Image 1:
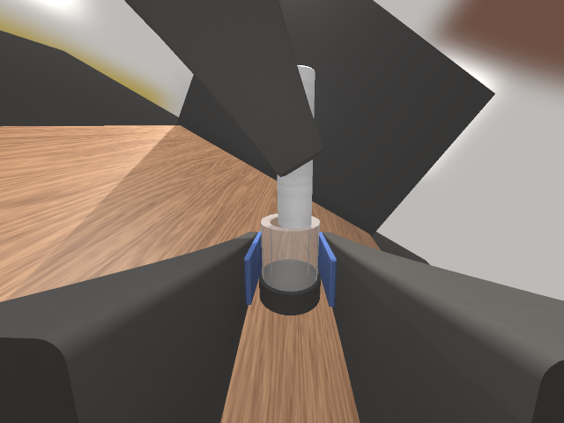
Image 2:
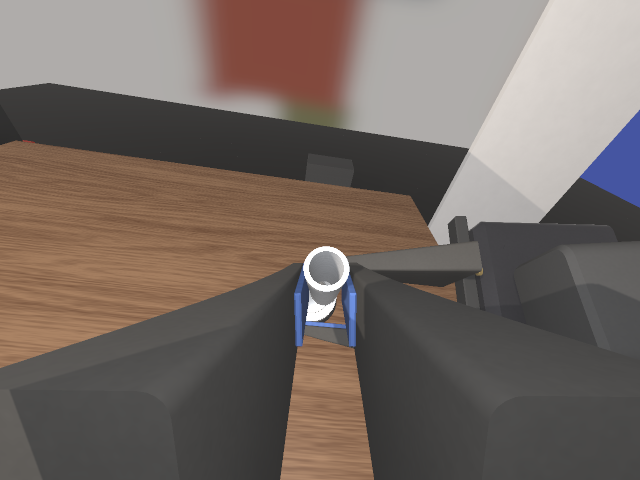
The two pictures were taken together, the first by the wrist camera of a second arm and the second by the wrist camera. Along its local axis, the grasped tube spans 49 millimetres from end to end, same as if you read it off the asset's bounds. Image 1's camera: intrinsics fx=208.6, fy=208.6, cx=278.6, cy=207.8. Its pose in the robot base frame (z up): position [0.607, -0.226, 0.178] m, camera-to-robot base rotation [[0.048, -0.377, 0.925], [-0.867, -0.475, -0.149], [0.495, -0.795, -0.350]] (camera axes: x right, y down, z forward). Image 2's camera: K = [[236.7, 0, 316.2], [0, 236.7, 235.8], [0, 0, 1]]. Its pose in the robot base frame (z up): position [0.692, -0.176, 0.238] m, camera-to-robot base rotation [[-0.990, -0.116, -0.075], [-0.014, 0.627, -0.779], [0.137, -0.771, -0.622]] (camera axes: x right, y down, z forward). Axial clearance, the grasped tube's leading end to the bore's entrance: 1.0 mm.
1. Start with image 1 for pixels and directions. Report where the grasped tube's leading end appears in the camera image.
[294, 223]

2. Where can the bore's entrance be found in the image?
[290, 220]

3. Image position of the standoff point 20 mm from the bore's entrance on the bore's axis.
[290, 170]

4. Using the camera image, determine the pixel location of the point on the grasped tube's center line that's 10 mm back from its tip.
[294, 196]

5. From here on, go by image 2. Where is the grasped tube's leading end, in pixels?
[323, 291]

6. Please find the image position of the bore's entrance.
[311, 294]

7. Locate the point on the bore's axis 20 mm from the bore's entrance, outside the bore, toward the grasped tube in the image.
[309, 287]

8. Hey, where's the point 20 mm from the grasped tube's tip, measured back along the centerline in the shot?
[324, 284]

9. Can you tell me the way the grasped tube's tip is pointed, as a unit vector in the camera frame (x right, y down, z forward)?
[0.01, 0.35, 0.94]

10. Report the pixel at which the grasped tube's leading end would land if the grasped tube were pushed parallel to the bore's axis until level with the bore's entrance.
[323, 291]

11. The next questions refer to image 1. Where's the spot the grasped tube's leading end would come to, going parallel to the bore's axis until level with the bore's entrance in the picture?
[294, 225]

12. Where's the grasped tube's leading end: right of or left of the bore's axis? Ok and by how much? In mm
1.8 mm right

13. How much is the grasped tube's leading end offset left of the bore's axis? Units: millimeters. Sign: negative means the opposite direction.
-1.8

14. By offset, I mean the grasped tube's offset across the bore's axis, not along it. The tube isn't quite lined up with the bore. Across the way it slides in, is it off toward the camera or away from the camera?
toward

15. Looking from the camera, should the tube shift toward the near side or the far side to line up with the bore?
Far side

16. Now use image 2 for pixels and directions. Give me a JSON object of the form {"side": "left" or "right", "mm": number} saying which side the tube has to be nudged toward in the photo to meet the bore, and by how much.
{"side": "left", "mm": 5.8}
